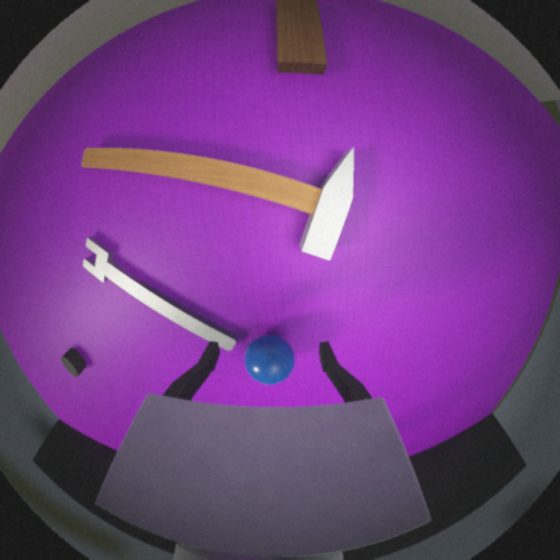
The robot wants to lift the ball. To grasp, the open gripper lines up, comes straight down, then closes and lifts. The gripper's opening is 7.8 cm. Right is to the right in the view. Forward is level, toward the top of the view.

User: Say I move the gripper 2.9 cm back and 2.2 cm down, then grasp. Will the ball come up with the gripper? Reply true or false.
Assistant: true

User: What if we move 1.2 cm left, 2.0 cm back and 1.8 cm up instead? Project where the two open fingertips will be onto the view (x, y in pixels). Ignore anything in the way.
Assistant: (204, 379) and (304, 382)

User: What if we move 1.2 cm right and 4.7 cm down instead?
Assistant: (243, 317) and (323, 316)

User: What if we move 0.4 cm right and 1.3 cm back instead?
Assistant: (226, 359) and (321, 359)

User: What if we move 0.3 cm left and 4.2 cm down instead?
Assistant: (226, 319) and (308, 319)

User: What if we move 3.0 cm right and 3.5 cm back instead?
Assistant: (259, 379) and (347, 375)

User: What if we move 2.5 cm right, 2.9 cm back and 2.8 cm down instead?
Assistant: (255, 353) and (335, 351)

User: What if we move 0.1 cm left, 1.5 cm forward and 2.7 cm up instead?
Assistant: (206, 354) and (326, 355)
